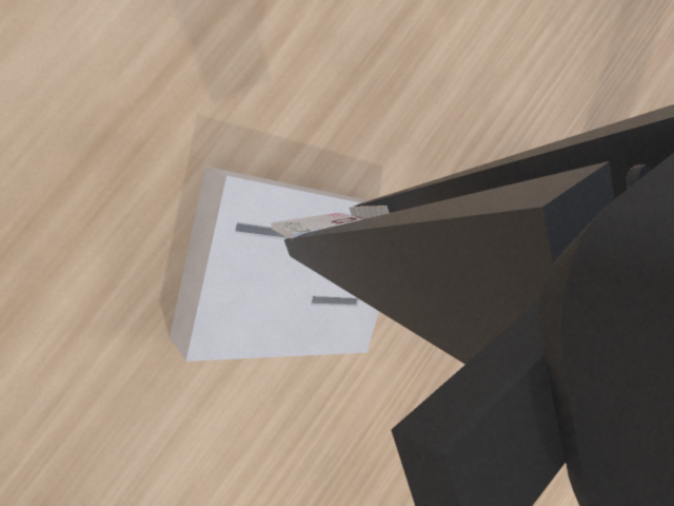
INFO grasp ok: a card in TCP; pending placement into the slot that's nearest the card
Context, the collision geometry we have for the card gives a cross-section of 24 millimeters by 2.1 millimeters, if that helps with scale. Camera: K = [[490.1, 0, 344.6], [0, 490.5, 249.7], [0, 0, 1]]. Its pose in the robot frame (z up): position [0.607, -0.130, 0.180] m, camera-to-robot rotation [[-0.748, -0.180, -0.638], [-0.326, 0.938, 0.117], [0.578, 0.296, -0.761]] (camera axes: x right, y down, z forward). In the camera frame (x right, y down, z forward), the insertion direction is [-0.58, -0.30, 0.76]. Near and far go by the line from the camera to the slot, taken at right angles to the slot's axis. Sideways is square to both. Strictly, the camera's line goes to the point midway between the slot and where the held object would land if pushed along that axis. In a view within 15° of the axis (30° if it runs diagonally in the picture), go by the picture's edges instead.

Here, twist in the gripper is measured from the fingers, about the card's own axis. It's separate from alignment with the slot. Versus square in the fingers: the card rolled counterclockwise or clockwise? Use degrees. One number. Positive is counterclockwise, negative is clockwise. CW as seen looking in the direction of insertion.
-12
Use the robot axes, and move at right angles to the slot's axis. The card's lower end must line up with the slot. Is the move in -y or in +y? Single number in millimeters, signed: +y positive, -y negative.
10.3
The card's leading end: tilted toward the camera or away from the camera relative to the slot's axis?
Away
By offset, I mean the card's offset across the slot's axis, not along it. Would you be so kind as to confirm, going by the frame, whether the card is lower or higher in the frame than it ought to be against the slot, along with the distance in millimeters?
Higher, 10.1 mm
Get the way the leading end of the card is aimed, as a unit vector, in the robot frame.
[-0.33, 0.08, -0.94]
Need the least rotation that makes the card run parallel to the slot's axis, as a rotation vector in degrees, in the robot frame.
[-5, -19, 0]
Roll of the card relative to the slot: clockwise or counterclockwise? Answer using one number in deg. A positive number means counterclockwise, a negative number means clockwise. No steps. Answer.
19
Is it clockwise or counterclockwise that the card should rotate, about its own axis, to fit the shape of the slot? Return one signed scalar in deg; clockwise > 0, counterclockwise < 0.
19
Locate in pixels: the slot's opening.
(267, 231)
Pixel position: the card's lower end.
(306, 220)
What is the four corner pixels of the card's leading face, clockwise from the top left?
(270, 222), (339, 212), (339, 218), (271, 228)
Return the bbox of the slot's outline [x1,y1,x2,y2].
[235, 223, 295, 239]
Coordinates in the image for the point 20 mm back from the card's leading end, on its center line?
(322, 226)
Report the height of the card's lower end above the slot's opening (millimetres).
22.4 mm
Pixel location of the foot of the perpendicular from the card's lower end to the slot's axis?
(296, 249)
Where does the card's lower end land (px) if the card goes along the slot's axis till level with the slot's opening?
(275, 205)
